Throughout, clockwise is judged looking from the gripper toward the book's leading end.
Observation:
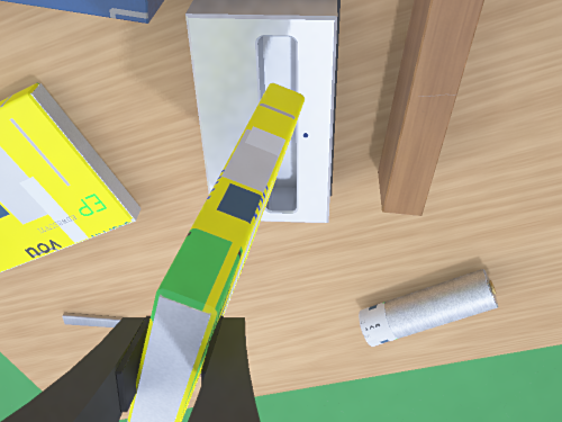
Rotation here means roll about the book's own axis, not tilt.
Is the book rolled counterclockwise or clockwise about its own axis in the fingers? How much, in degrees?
clockwise, 18 degrees
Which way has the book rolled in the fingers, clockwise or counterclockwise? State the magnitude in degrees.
clockwise, 18 degrees
